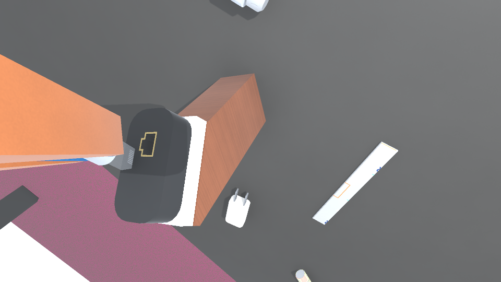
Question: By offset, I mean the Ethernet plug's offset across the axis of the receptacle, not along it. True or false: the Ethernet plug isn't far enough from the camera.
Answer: False
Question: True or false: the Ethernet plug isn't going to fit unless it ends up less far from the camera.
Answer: True
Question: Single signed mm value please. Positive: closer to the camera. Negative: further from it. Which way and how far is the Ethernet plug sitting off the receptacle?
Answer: -8.4
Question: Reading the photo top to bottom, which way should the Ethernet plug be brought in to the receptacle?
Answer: Toward the top
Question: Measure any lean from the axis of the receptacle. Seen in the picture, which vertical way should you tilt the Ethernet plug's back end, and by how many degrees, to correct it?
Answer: Down, 12°
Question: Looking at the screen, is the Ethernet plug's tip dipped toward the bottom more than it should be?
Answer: Yes
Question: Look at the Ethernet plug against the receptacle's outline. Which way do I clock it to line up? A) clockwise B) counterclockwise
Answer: A
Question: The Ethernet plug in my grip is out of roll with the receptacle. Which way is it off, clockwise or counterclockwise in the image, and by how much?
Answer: Counterclockwise, by 12°.
